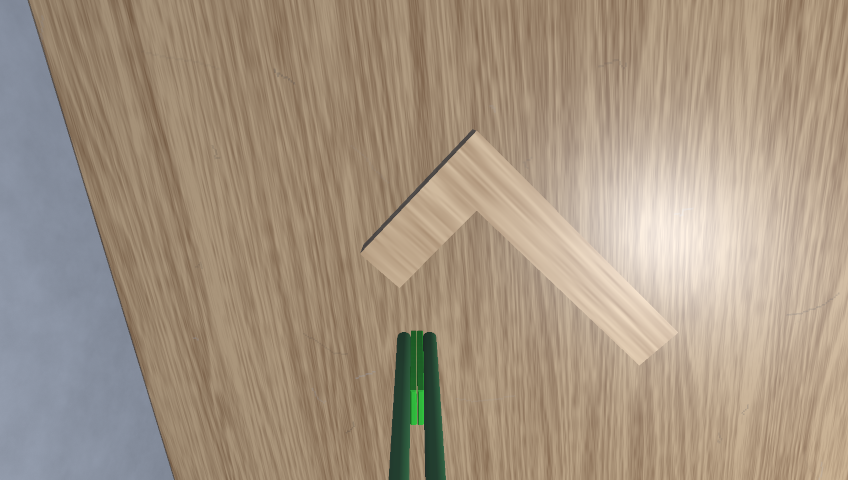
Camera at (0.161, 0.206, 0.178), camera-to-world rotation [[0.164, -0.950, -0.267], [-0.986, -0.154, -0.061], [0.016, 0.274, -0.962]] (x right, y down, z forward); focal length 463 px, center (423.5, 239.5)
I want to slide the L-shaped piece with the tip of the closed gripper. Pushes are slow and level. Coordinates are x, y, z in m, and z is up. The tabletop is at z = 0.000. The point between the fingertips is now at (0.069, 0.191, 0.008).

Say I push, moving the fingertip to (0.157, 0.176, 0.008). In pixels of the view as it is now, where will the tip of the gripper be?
(498, 135)

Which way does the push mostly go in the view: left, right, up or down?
up

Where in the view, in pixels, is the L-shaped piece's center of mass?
(521, 245)

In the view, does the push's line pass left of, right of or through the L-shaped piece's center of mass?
Left of it

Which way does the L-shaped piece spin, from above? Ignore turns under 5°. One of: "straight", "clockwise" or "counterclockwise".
clockwise

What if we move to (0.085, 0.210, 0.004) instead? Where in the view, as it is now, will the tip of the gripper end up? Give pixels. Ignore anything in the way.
(377, 300)

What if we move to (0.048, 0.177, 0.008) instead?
(442, 395)
